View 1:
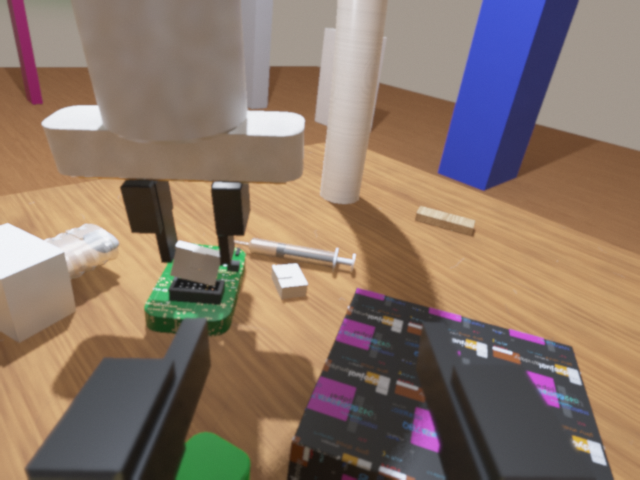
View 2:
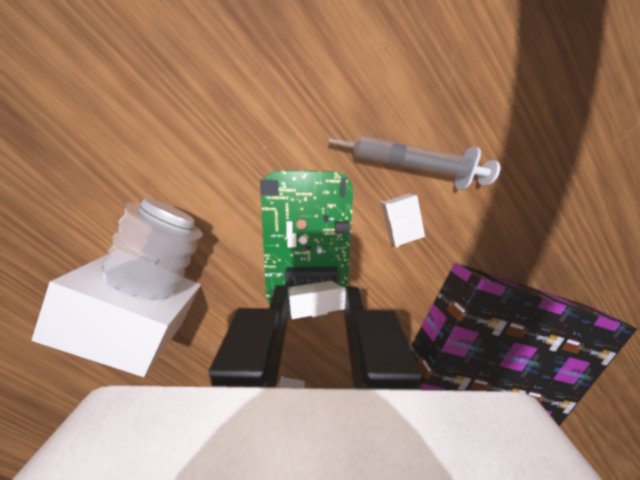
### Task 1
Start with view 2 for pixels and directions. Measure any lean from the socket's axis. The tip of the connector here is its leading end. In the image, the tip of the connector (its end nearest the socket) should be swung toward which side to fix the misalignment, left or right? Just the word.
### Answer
right
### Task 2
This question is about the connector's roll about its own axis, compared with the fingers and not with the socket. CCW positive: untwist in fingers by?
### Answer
-6.4°
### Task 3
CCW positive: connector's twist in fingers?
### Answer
+6.4°
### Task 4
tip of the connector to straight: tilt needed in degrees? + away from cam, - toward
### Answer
-13.6°
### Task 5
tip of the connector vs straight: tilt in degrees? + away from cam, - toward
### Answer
+13.6°
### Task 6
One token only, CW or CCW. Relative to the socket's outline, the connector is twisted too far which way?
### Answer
CCW
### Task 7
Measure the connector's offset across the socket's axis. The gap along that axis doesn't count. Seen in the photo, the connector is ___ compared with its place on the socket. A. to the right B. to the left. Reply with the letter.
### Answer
B
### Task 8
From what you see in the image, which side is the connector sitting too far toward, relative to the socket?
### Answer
The left
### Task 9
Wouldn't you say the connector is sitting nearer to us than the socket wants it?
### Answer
No
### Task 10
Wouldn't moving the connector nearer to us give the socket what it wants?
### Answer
Yes
